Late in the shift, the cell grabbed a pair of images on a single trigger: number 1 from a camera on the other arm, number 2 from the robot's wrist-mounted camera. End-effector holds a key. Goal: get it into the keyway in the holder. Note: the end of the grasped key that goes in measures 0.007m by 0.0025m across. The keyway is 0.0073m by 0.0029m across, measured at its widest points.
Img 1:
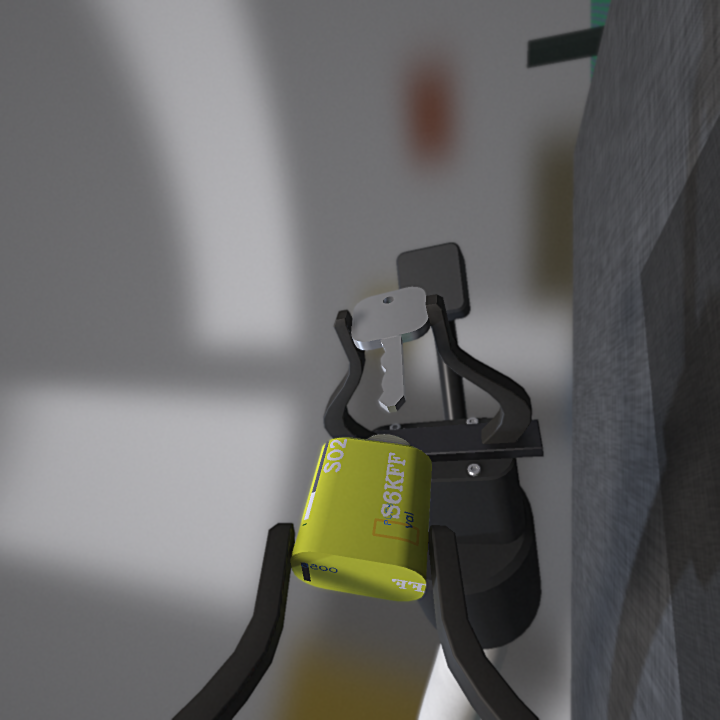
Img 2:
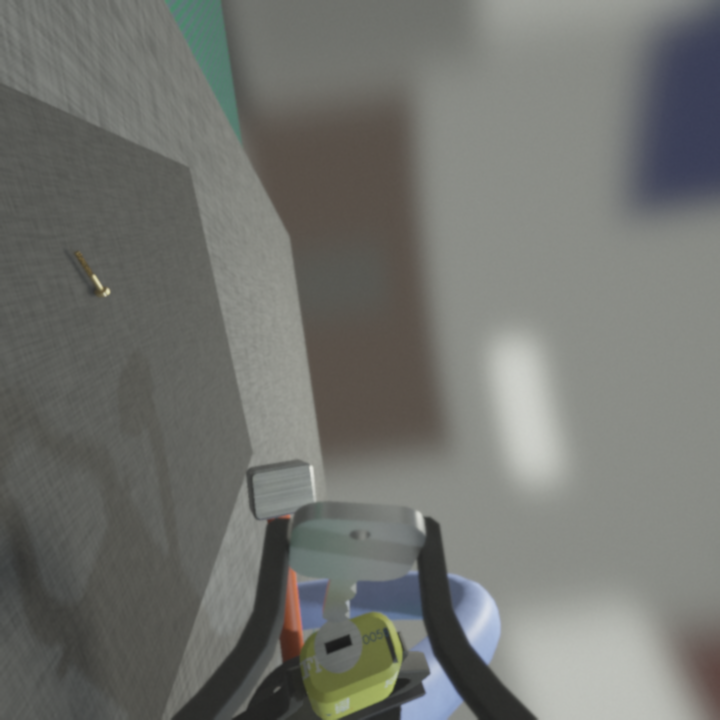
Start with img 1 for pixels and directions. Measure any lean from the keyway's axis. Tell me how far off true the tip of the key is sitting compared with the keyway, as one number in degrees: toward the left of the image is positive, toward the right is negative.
-7°
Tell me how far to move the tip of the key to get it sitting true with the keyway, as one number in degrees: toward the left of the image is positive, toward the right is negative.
7°
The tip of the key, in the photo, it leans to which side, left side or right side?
right
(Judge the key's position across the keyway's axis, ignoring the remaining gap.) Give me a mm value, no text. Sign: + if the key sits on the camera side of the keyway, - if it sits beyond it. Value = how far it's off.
3.6
